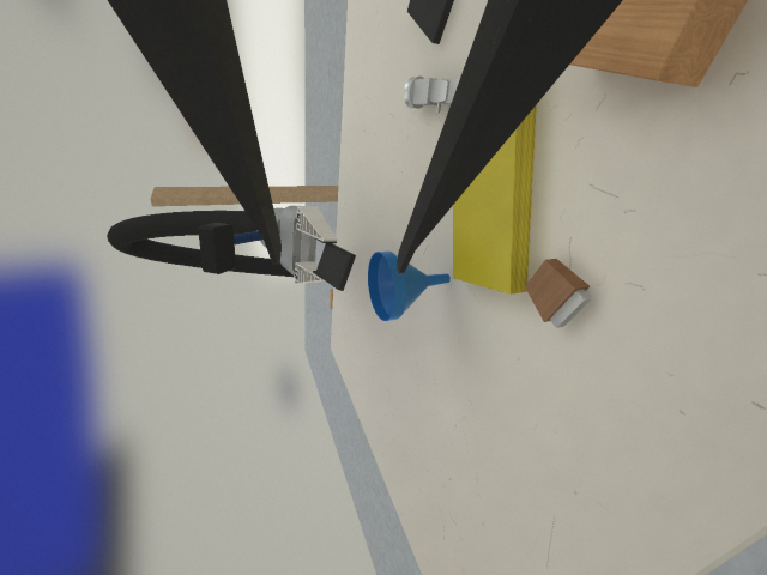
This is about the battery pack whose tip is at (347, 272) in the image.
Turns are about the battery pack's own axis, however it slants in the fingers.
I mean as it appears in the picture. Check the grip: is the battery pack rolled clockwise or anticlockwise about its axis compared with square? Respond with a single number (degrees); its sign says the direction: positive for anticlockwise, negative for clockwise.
-17
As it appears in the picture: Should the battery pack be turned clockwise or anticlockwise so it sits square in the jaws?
Anticlockwise
